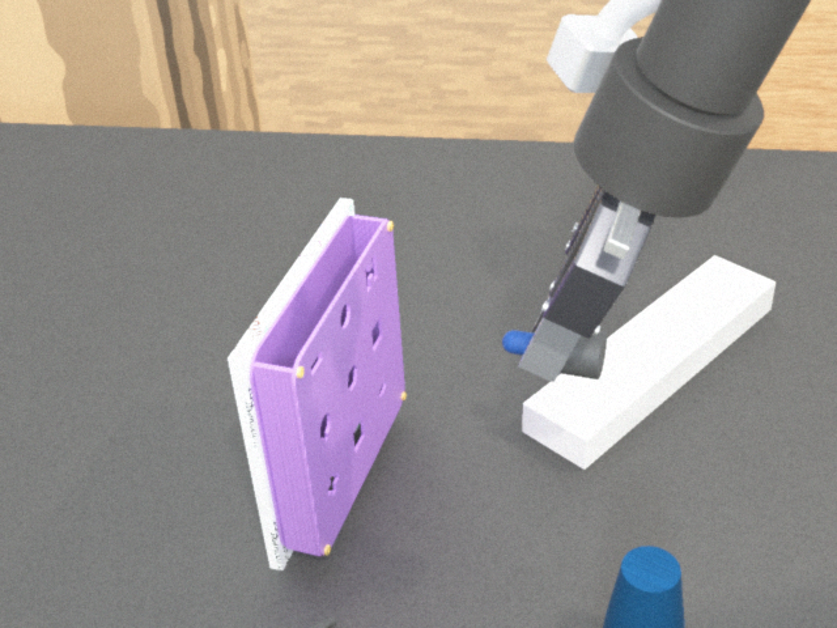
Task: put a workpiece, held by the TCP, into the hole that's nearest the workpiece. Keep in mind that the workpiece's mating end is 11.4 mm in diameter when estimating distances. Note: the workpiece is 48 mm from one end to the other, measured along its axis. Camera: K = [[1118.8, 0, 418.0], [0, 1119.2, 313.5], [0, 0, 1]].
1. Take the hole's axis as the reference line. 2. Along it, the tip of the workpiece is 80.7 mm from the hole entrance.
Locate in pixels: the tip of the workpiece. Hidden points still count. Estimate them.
(502, 340)
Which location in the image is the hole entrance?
(345, 315)
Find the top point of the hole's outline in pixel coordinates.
(347, 303)
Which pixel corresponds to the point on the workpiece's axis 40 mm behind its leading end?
(585, 353)
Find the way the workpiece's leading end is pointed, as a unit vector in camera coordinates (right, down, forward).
[-0.95, -0.15, 0.28]
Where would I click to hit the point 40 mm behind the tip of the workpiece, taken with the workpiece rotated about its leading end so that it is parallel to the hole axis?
(585, 353)
